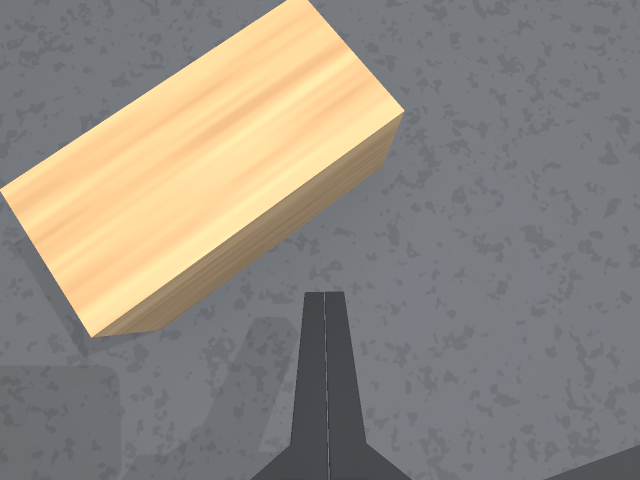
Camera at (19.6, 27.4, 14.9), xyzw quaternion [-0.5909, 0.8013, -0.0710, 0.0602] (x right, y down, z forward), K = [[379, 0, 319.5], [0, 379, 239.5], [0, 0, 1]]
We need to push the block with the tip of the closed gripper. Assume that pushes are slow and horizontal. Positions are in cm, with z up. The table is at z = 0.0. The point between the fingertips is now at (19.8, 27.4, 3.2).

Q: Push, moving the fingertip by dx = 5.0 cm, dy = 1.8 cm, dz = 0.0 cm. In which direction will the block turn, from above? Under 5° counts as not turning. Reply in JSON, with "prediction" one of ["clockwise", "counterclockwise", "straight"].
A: {"prediction": "straight"}
